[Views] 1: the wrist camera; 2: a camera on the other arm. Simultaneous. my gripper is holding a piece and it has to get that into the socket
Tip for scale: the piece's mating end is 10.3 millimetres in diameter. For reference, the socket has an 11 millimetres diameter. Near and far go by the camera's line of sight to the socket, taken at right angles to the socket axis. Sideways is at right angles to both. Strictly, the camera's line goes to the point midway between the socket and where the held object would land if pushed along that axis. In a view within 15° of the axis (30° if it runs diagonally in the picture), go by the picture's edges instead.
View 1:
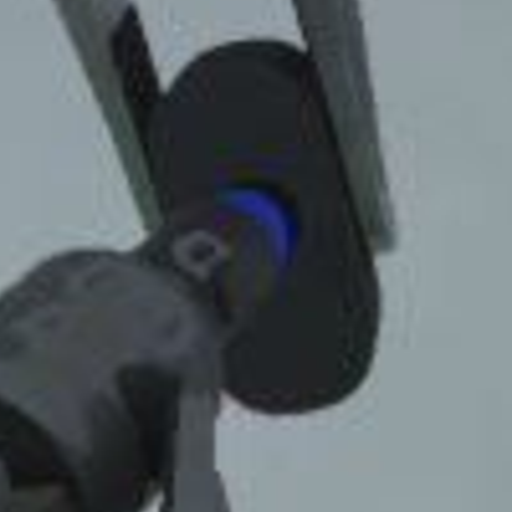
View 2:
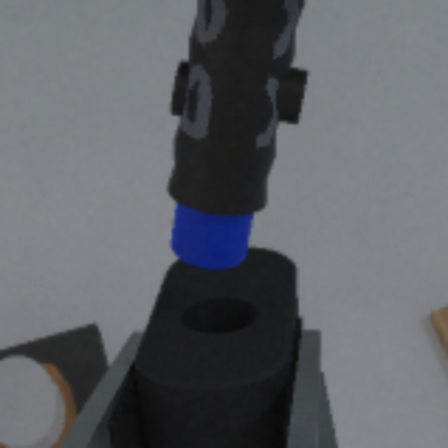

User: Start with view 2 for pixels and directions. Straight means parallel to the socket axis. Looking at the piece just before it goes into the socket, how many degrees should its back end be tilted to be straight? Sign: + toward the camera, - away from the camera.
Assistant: -3°

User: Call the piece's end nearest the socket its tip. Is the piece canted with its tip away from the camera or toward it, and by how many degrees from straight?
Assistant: Tip away from the camera, 3°

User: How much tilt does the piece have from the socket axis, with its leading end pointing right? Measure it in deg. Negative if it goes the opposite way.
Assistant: -11

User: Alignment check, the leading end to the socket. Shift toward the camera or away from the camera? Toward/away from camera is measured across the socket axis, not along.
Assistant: Away

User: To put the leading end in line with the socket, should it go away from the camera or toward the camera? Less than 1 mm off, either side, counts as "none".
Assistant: Away

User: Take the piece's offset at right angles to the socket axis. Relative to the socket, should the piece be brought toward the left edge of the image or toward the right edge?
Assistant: It should be brought toward the right edge.

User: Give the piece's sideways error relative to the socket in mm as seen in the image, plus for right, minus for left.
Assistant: -0.9 mm

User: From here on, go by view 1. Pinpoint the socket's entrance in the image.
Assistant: (255, 223)

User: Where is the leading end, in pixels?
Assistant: (244, 232)

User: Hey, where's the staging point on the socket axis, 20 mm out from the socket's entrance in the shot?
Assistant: (233, 279)

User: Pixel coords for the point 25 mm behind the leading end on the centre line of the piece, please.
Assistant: (162, 311)

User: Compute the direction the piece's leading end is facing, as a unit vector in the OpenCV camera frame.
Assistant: [0.32, -0.44, 0.84]

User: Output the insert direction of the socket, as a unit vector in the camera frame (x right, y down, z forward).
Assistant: [0.12, -0.44, 0.89]

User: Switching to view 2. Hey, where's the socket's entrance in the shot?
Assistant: (219, 315)

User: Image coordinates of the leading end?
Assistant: (208, 251)

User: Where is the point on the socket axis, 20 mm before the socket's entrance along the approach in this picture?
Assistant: (210, 181)

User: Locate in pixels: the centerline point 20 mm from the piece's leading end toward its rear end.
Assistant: (230, 111)

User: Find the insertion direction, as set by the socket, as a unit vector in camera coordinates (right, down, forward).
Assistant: [0.00, 0.86, 0.51]

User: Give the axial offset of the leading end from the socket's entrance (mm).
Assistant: 10.7 mm

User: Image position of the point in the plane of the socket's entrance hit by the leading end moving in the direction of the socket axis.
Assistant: (213, 322)

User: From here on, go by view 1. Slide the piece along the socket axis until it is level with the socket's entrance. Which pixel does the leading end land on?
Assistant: (256, 204)
